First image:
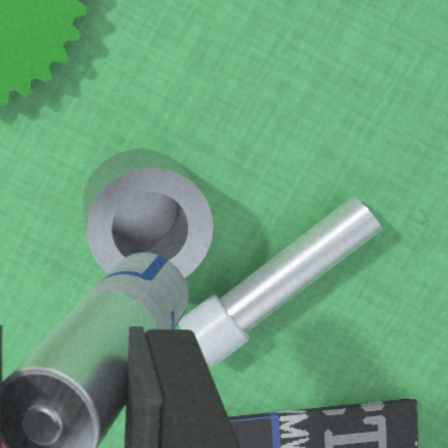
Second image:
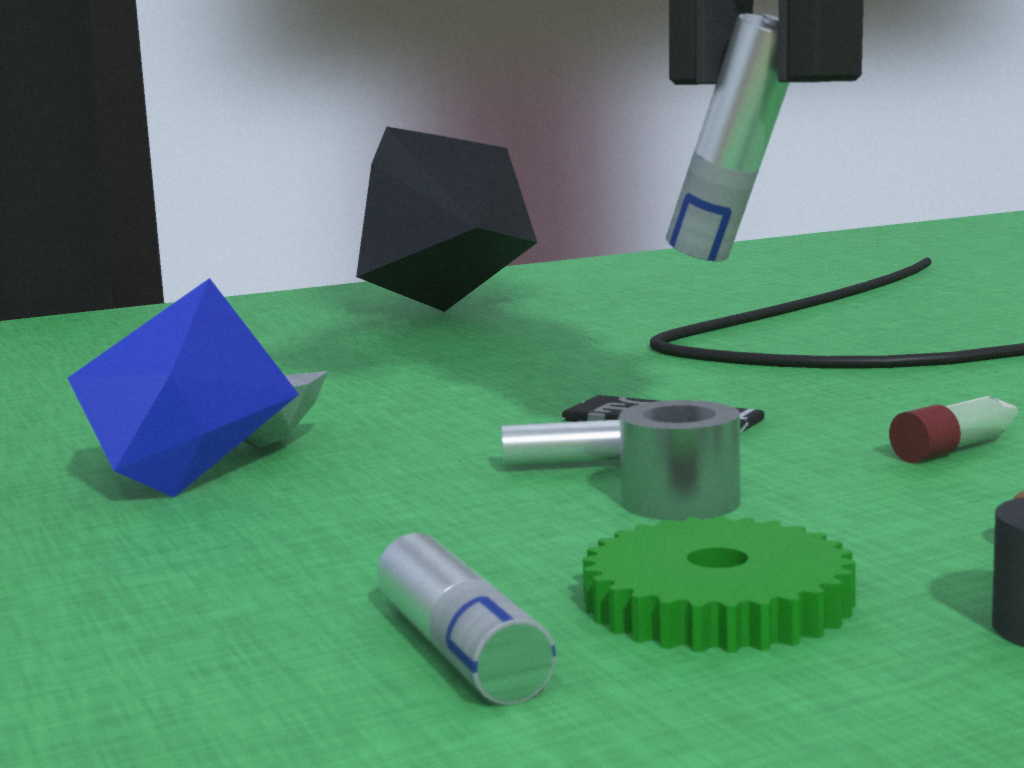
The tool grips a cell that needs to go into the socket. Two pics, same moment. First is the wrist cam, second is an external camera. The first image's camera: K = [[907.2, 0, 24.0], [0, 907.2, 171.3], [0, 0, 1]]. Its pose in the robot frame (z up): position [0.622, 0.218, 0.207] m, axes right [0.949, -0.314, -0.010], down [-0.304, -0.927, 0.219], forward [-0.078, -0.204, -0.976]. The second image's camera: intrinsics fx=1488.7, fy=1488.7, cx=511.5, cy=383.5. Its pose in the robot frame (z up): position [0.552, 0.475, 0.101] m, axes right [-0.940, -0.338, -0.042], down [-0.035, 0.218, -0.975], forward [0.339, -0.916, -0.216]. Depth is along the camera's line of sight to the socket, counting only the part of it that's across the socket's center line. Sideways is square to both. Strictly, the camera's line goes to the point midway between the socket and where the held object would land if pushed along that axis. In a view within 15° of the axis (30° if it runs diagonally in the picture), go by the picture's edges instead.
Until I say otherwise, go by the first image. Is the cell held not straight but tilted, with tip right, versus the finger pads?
Yes

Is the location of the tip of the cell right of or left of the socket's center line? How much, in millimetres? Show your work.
Tip at (148, 291), socket at (150, 229)
Gap along the axis ≈ 37.5 mm
Pushed straight in, it lands at (126, 230)
Its miss has a component of 22.1 px left
Scale that way ≈ 4.7 px/mm
Offset = 22.1 / 4.7 = 4.7 mm
Answer: 4.7 mm left

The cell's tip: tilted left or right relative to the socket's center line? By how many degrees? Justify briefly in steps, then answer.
Tip at (148, 291)
50 mm back along its center line: (44, 422)
If it were straight, that would be at (199, 436)
The difference has a component of 141.0 px left
At about 8.17 px/mm, that's 141.0 / 8.17 = 17.3 mm
Its tail end leans asin(17.3 / 50) = 20° that way, so its tip points right
Answer: 20° right

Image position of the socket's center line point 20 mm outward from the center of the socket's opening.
(163, 258)

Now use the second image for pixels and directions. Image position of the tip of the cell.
(696, 248)

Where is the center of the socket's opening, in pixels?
(679, 413)

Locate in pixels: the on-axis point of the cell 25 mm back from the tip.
(733, 140)

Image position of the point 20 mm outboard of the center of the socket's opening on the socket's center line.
(677, 326)

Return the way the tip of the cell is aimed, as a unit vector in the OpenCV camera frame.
[-0.26, 0.87, 0.42]

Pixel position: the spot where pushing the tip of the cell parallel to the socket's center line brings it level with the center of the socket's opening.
(699, 416)

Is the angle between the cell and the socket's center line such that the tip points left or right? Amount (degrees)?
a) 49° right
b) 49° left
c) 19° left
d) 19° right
c

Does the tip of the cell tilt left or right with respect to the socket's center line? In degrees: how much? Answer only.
19° left

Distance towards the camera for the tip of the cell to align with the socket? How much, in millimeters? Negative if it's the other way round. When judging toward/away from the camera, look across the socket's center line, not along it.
-2.3

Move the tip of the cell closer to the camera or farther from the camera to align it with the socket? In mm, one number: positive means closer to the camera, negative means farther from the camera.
-2.3
